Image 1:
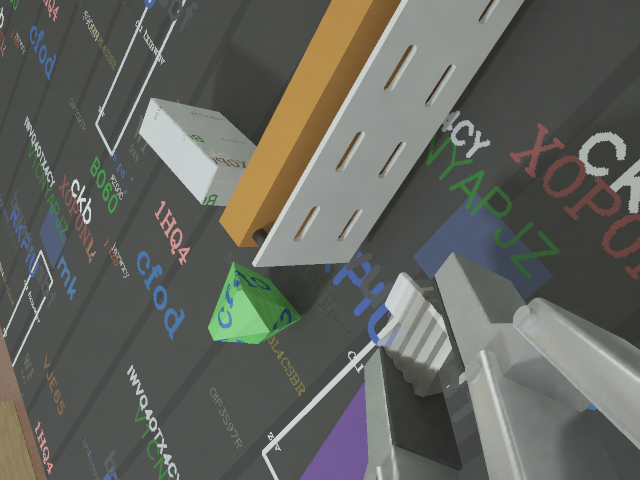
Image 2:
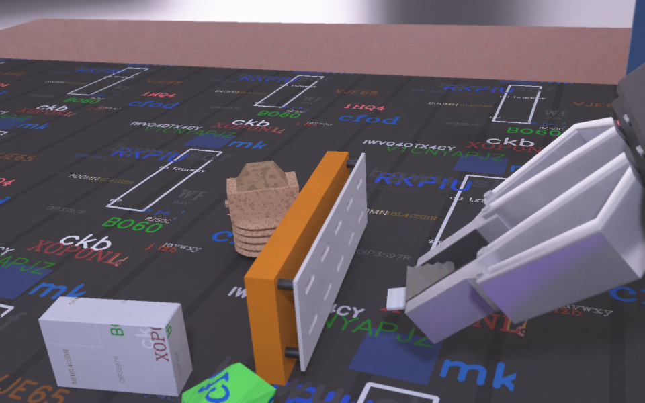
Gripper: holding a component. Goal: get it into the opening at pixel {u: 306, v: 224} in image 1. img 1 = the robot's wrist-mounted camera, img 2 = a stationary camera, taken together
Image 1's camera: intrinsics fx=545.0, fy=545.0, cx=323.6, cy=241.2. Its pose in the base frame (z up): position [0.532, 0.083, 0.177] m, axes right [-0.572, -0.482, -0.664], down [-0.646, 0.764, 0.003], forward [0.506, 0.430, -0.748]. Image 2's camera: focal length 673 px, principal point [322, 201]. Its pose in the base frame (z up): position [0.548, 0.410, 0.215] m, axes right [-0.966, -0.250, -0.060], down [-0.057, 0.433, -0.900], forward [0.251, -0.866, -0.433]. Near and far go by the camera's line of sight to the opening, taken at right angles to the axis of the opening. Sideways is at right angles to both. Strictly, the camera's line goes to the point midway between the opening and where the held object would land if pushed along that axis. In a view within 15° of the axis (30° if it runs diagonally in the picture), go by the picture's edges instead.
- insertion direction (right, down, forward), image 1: [-0.57, -0.65, 0.51]
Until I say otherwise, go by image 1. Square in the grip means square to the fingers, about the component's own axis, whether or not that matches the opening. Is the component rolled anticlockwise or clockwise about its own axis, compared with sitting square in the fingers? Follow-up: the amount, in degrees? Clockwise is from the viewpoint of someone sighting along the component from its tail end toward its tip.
anticlockwise, 9 degrees
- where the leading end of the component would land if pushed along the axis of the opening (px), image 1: [327, 216]
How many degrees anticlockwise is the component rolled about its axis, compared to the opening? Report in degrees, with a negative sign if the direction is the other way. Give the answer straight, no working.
8
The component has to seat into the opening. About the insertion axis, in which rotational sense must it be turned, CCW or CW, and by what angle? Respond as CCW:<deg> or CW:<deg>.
CW:8
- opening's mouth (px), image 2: [310, 283]
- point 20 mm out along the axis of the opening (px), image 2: [352, 287]
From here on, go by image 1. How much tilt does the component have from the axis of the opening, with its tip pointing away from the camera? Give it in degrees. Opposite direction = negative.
11
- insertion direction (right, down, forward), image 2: [-0.97, -0.06, 0.25]
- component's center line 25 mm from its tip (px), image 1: [446, 346]
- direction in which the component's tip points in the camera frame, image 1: [-0.48, -0.57, 0.66]
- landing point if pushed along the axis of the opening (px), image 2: [313, 292]
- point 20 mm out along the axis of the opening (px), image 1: [342, 264]
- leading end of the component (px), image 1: [394, 288]
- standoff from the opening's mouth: 35.5 mm
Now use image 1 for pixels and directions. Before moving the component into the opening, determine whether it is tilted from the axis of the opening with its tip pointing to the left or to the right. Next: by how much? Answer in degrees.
right, 1 degree
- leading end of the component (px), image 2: [387, 299]
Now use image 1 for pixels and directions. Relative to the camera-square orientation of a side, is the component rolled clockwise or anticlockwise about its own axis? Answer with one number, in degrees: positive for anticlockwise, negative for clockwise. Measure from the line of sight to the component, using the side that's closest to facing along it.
36
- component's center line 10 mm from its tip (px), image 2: [409, 297]
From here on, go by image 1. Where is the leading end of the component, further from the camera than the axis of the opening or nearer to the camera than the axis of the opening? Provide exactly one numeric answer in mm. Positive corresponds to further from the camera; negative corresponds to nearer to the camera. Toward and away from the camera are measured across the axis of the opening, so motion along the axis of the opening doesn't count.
5.0
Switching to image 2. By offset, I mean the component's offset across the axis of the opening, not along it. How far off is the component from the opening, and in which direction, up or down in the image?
4.3 mm down
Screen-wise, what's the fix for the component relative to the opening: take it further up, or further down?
Take it further up on the screen.
